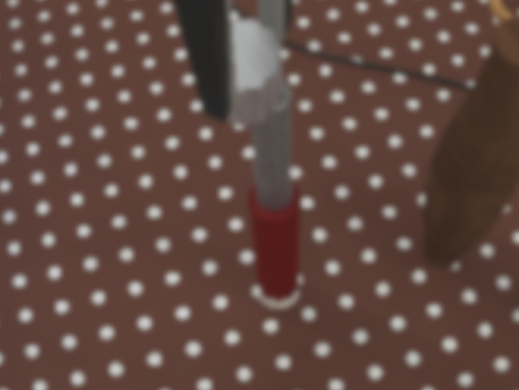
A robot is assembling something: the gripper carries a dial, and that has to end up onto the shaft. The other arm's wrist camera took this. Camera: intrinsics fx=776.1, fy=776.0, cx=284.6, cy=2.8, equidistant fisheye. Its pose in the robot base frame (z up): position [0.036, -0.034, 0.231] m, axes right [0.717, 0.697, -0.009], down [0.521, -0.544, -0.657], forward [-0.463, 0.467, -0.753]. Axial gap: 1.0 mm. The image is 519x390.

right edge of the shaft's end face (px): [288, 90]

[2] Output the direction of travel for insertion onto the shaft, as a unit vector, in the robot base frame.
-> [0.00, 0.00, -1.00]
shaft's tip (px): [269, 91]

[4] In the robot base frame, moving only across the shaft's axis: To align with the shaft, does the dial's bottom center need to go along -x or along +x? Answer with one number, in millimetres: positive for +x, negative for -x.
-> 3.1
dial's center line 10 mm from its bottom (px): [239, 63]

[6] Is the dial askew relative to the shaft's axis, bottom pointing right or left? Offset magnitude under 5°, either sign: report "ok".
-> ok

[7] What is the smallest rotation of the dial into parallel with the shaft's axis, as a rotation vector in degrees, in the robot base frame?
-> [-6, -3, 0]
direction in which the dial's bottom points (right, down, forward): [0.04, 0.57, 0.82]

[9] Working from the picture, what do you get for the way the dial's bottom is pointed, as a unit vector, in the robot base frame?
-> [-0.06, 0.10, -0.99]

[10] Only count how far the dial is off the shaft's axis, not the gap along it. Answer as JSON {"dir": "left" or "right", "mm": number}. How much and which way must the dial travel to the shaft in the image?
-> {"dir": "right", "mm": 4.7}

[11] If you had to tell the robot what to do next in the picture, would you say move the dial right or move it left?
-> I'd say move it right.
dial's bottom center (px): [244, 90]

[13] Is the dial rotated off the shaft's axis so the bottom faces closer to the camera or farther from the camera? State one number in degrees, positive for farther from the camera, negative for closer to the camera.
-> 6

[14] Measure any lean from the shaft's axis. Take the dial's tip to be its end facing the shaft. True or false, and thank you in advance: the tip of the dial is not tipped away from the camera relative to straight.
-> False
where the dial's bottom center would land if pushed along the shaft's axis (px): [244, 93]
